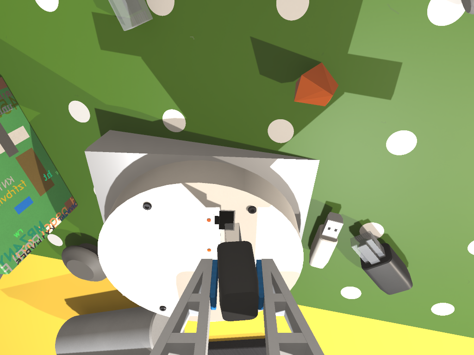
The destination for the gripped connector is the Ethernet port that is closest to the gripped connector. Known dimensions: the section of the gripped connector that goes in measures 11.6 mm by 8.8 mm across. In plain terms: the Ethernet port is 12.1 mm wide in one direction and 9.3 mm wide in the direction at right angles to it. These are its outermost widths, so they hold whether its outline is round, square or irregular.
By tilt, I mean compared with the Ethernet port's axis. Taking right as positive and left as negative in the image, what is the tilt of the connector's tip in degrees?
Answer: -4.8°
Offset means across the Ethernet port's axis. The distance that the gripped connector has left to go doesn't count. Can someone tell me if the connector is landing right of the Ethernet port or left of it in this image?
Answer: It's landing right of it.
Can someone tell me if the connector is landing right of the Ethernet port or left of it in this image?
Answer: It's landing right of it.
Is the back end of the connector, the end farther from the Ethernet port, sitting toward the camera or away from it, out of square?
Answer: Toward the camera
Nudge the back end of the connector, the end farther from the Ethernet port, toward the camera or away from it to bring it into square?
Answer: Away from it
